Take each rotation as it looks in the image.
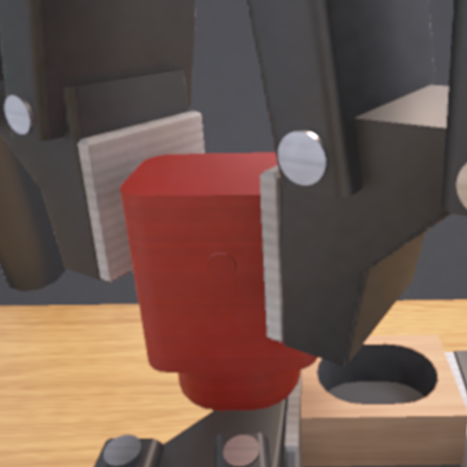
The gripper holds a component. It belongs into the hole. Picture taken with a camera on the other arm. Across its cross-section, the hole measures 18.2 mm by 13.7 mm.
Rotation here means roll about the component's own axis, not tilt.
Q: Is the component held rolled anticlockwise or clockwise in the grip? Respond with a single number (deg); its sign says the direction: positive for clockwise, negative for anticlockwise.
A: -30
